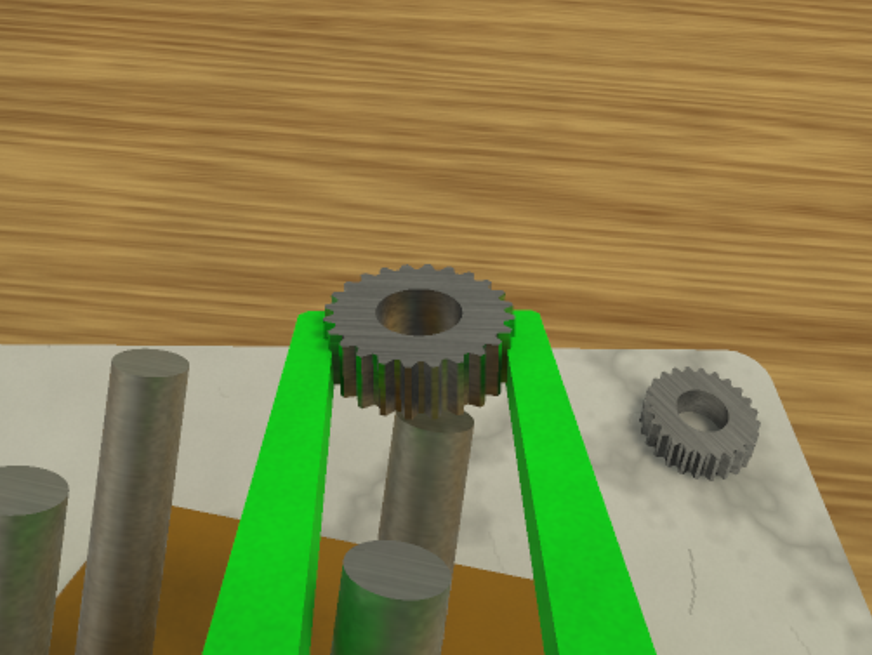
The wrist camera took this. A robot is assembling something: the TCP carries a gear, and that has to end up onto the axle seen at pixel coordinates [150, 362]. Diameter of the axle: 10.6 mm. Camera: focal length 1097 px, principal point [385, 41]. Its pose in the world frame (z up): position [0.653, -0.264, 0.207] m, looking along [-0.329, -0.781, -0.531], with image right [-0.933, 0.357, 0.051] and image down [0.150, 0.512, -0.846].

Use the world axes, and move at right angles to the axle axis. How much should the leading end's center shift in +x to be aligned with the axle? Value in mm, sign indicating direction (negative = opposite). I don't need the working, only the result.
+32.7
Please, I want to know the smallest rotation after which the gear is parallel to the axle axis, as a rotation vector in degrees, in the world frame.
[10, -13, -3]
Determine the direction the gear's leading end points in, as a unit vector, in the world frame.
[0.03, 0.26, -0.97]
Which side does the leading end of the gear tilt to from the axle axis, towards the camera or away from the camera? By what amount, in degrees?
Away, 14 degrees
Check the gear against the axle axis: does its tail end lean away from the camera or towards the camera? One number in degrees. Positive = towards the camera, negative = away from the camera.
+14
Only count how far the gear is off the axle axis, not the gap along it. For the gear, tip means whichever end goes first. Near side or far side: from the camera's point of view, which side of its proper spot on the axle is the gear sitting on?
Near side
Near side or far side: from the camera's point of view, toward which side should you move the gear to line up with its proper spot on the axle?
Far side
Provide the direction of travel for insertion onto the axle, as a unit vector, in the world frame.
[0.26, 0.41, -0.87]
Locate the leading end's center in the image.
[419, 360]
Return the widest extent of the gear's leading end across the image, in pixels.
168 px
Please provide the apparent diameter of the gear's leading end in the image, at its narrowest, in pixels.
98 px
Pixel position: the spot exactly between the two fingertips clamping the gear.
[418, 324]
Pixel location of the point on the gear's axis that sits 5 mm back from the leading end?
[419, 328]
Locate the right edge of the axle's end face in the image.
[189, 367]
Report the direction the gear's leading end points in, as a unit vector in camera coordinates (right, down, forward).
[0.02, 0.95, 0.30]
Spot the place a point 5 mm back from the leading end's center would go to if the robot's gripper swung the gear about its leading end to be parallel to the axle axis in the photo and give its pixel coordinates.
[424, 324]
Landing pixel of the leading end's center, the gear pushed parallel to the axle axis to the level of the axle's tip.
[413, 400]
